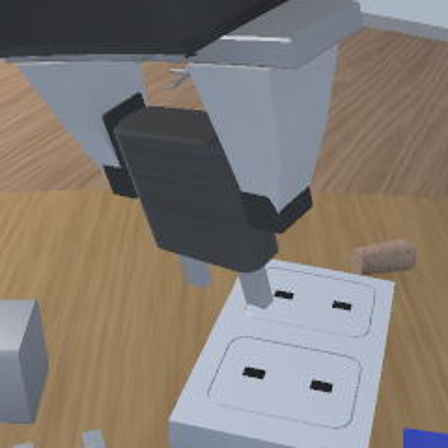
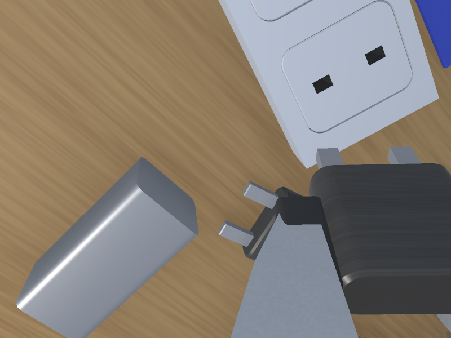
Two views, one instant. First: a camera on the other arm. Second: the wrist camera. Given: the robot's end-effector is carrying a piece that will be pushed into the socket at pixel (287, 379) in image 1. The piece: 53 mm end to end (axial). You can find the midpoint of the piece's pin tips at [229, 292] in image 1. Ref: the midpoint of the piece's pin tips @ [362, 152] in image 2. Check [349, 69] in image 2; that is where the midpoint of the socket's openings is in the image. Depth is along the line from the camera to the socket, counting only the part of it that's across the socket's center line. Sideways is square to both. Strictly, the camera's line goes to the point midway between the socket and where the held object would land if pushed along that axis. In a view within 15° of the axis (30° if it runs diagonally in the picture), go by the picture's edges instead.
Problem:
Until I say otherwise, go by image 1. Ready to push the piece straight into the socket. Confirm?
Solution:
Not yet. Tilt the piece's rear end 15° right and 6° away from the camera, pivoting on its tip. Turn it 25° counterclockwise, as seen from its rear end. Shift the piece 19 mm right and 9 mm away from the camera. Then slide it straight in.
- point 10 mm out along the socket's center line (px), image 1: [290, 355]
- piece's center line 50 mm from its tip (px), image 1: [180, 133]
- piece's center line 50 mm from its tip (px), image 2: [422, 282]
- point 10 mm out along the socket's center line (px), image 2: [360, 74]
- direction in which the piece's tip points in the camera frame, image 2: [0.01, -0.58, 0.81]
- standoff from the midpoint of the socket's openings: 37 mm
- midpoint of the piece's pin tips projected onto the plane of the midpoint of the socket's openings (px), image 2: [320, 119]
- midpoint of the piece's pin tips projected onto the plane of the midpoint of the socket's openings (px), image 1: [225, 393]
